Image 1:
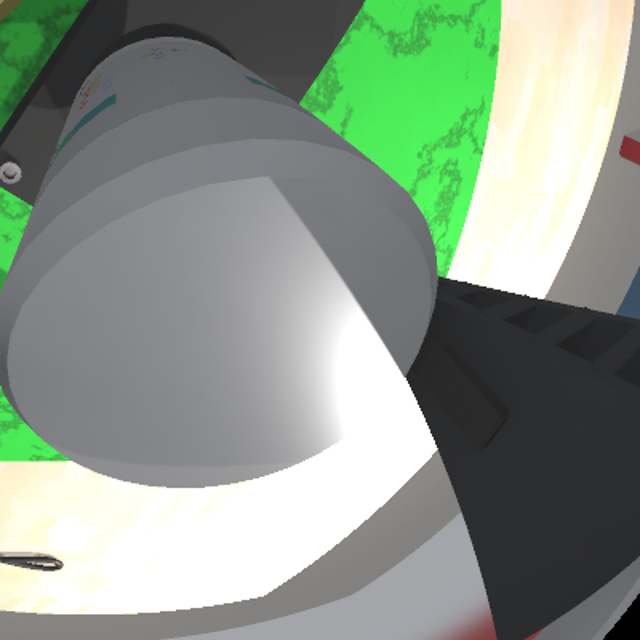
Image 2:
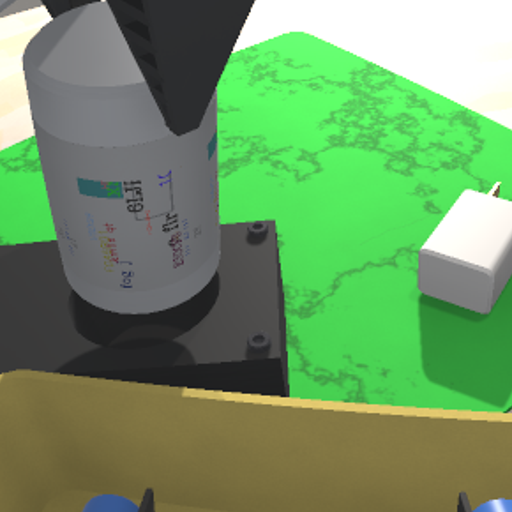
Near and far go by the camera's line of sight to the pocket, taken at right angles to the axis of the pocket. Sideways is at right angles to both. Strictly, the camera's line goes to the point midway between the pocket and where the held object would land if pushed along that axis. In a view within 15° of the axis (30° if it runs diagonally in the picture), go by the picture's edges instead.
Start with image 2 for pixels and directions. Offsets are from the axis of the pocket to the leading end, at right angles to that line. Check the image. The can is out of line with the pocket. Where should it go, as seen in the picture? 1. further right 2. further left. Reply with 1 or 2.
2
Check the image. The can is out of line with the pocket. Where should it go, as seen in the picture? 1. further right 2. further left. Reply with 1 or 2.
2
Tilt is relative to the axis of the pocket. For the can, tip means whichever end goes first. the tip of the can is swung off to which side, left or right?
left
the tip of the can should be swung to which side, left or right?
right
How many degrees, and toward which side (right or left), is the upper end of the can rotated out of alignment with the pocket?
4.9° to the right
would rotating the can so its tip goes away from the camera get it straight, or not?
no
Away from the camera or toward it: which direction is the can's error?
Toward the camera.
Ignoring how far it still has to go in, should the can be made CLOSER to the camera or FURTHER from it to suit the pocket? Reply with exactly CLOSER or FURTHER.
FURTHER
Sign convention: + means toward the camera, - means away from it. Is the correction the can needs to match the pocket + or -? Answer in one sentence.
The correction is -.
